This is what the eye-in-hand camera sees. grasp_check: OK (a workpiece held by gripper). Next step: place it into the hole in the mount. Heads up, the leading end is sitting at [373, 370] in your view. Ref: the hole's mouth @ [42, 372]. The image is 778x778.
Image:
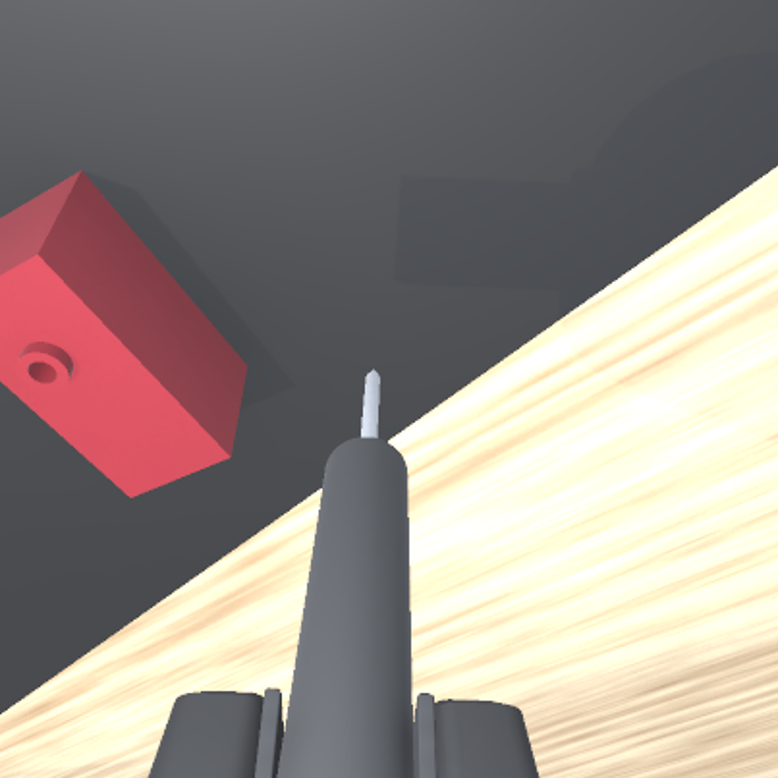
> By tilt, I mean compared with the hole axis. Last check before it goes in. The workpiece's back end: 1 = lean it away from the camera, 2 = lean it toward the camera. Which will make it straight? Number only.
1

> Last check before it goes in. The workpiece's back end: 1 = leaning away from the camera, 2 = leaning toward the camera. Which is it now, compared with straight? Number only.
2

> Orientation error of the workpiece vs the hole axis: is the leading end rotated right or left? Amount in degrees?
6.1 degrees right

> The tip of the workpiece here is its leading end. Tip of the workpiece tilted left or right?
Right

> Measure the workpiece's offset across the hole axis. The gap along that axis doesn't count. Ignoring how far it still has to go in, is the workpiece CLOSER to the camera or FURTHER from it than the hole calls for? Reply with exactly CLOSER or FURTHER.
CLOSER

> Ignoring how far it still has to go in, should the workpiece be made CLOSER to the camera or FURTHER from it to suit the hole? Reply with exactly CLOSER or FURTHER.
FURTHER
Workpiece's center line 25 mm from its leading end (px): [368, 438]
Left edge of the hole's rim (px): [27, 369]
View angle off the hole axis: 44.9 degrees
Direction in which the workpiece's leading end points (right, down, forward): [0.03, -0.44, 0.90]

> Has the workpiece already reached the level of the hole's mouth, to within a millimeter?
No
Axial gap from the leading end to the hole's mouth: 7.4 mm
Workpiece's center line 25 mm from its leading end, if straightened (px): [370, 483]
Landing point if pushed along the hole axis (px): [374, 342]
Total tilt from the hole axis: 18.3 degrees
